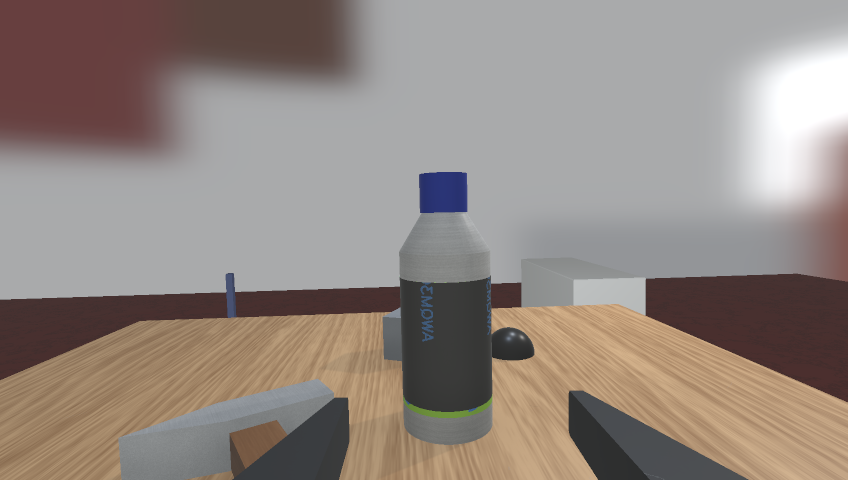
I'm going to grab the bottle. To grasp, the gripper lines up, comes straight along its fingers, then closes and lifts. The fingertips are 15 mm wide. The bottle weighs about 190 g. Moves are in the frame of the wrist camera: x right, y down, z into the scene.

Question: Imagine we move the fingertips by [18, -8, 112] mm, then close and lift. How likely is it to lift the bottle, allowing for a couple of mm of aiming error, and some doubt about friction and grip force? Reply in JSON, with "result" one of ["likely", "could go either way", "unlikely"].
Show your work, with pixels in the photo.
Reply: Open fingertips: [414, 324] and [535, 321]
Their height above the table: 63 mm
Way in: a finger hits the bottle at [413, 318].
Answer: {"result": "unlikely"}

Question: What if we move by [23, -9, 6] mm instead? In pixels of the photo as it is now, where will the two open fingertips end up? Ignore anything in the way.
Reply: [421, 383] and [631, 377]

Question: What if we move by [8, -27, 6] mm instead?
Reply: [375, 328] and [585, 322]

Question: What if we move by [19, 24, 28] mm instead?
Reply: [411, 449] and [593, 444]

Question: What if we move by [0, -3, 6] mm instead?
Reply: [352, 400] and [562, 394]
